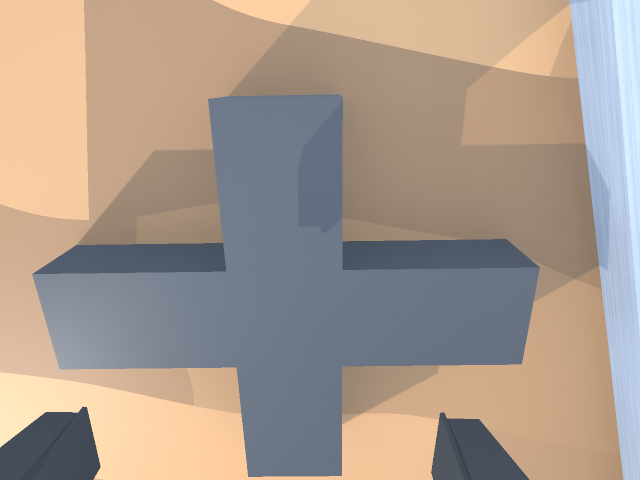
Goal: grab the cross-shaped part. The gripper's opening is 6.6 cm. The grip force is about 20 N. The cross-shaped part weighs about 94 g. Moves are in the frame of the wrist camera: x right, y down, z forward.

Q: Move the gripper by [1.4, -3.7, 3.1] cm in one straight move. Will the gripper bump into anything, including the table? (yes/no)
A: yes

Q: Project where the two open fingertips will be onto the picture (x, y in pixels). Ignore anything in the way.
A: [210, 244] and [455, 248]

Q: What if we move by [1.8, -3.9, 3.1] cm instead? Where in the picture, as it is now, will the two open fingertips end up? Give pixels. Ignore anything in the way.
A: [224, 237] and [469, 241]

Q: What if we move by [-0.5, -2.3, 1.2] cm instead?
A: [100, 309] and [395, 313]
